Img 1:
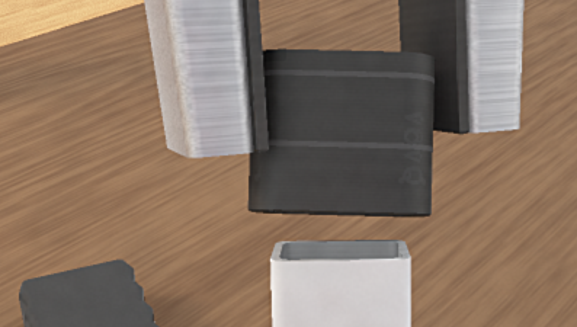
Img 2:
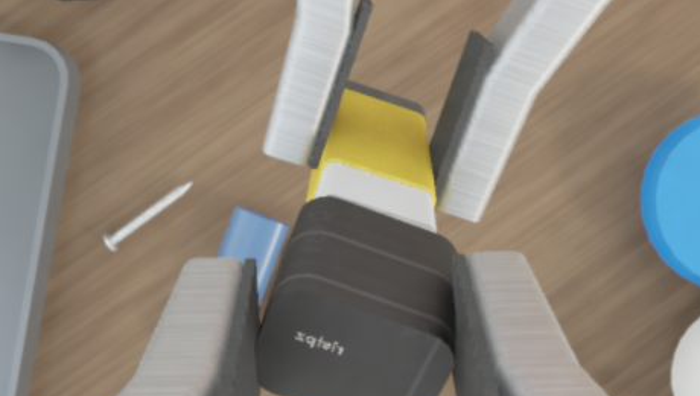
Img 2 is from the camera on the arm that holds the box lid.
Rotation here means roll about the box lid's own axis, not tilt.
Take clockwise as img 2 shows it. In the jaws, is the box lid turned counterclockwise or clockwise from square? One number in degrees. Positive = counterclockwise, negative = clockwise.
-20.0
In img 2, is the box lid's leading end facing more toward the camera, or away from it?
away
